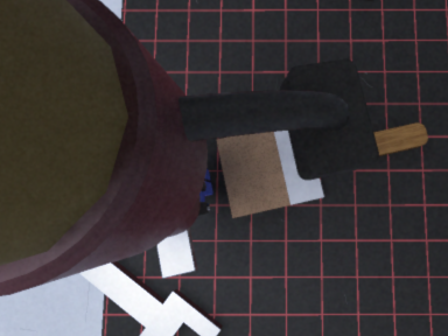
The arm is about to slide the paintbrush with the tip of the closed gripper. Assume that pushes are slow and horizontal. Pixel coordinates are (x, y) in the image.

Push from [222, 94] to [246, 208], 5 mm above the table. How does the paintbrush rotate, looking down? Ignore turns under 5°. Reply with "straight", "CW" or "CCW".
CCW
